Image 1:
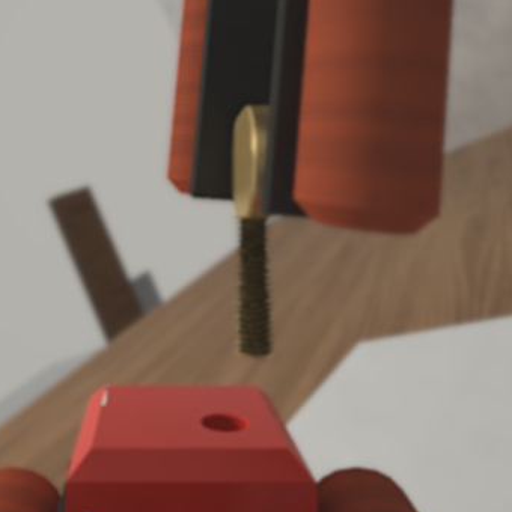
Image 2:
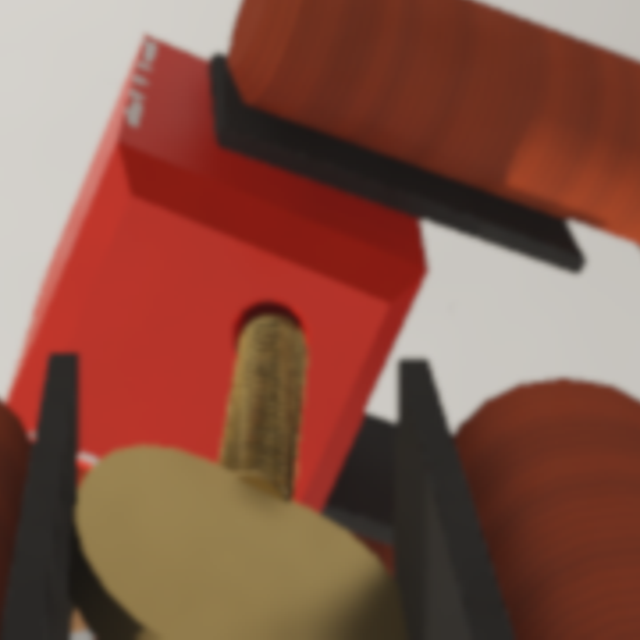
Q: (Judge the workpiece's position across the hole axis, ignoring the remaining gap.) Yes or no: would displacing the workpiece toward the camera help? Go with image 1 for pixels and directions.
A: Yes
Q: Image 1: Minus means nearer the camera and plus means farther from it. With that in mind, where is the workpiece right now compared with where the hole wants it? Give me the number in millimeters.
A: +1.4 mm
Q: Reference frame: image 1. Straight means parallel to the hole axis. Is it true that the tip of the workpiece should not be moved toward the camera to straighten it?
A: Yes
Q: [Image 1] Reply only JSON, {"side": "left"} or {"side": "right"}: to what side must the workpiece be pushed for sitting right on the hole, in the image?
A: {"side": "left"}
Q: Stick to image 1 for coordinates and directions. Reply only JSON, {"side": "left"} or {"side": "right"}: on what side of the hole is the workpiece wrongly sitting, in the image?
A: {"side": "right"}
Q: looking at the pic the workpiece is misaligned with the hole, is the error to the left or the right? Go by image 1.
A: to the right
